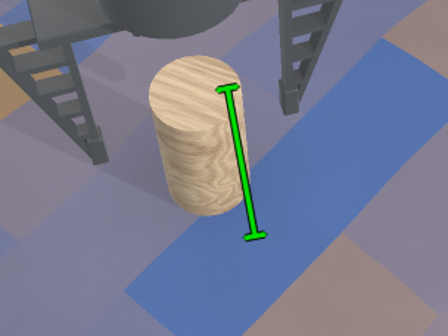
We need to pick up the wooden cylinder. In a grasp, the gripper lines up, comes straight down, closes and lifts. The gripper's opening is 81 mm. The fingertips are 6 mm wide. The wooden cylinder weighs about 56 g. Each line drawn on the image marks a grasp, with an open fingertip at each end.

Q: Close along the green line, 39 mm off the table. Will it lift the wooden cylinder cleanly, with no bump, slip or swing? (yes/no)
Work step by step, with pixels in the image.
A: Open fingertips: [227, 88] and [255, 236]
Way in: clear.
The fingers overlap it by 35 mm from their tips.
They only catch its edge, so the first finger pushes it aside.
Answer: no
